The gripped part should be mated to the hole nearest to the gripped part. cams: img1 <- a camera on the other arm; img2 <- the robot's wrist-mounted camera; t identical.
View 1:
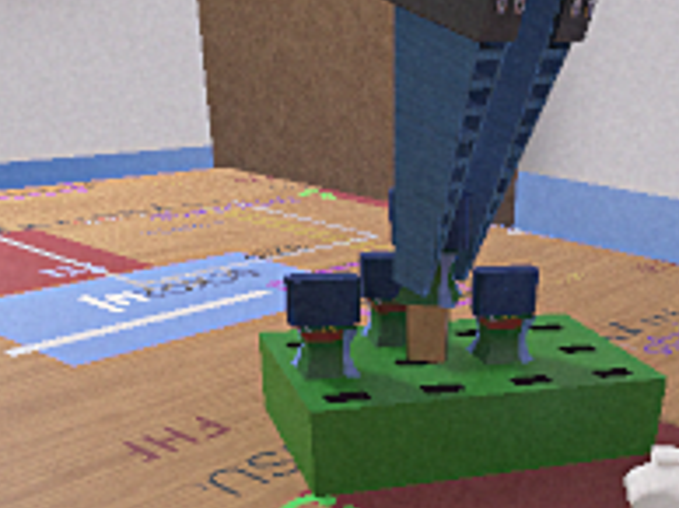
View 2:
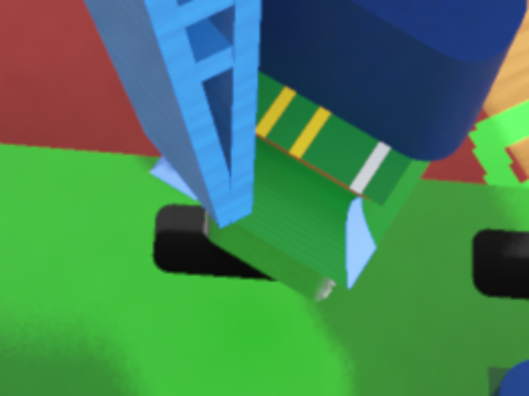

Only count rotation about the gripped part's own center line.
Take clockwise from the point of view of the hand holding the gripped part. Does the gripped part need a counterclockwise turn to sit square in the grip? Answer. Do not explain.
No

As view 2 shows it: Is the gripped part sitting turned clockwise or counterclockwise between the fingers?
Counterclockwise

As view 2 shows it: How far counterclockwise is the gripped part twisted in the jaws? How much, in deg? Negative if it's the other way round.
27

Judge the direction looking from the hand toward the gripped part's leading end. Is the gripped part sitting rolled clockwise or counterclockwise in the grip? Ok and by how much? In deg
27° counterclockwise

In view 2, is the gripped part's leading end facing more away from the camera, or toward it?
Away
